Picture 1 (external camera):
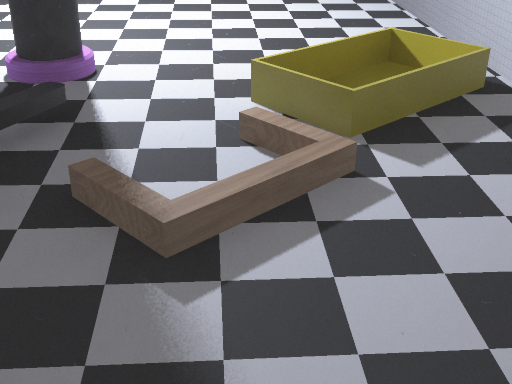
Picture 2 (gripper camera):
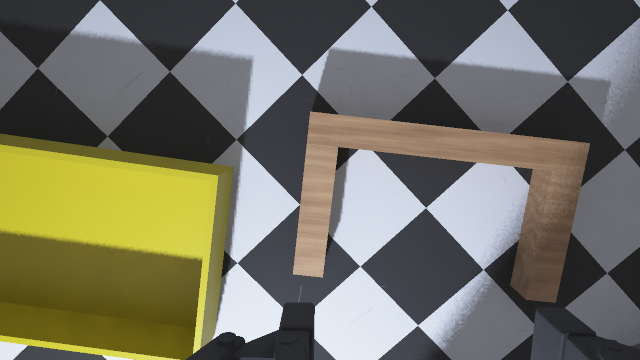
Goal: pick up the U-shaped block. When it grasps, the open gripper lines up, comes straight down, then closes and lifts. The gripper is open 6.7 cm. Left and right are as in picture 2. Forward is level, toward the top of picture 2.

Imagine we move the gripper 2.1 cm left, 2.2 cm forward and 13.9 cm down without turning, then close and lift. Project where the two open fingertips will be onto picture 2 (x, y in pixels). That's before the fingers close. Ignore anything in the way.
(286, 184) and (391, 186)

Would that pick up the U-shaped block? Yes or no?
Yes
